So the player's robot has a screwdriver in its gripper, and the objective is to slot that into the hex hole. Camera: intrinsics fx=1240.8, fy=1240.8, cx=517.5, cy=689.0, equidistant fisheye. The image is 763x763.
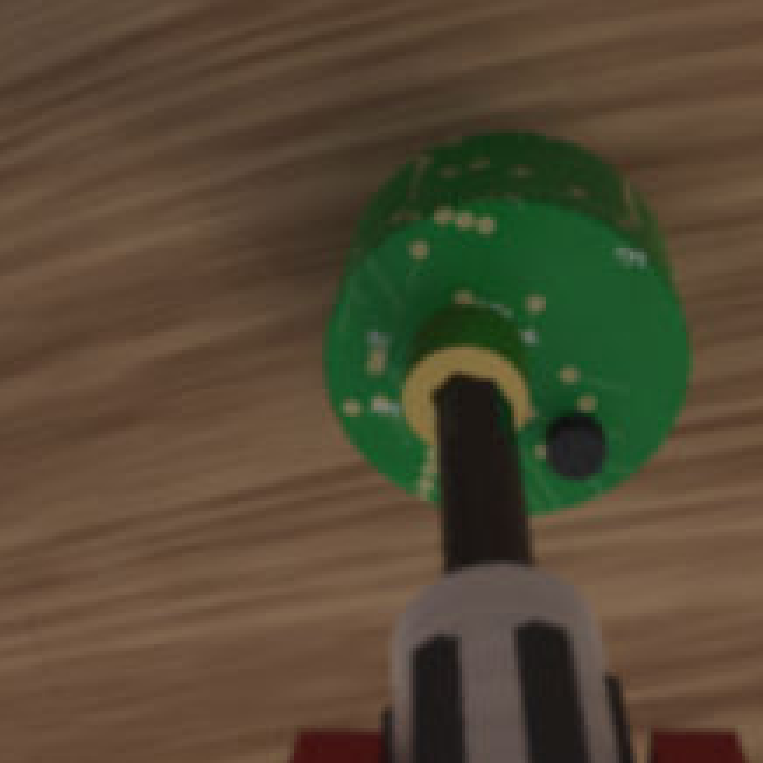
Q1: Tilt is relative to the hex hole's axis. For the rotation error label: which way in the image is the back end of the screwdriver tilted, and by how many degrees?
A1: Right, 4°
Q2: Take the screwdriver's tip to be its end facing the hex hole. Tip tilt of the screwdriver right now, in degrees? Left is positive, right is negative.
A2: +4°
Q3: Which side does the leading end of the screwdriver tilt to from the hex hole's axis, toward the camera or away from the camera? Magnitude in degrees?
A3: Toward, 1°
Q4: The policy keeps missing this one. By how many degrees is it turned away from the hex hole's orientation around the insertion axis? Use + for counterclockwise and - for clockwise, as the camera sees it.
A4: 16°
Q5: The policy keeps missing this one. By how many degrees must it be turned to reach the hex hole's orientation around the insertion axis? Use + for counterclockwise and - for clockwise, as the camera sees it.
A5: -16°
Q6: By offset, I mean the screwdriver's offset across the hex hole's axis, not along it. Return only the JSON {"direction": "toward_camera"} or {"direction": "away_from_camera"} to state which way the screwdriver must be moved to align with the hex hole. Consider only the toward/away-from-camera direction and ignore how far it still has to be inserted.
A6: {"direction": "away_from_camera"}
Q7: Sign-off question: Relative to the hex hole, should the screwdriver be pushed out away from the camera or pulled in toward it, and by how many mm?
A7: Out away from the camera, 6 mm
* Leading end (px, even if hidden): [474, 404]
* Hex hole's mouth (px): [465, 402]
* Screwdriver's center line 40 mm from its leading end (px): [500, 686]
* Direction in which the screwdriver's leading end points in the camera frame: [-0.08, -0.71, 0.70]
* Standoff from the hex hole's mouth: 10 mm
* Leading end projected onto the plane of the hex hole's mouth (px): [477, 355]
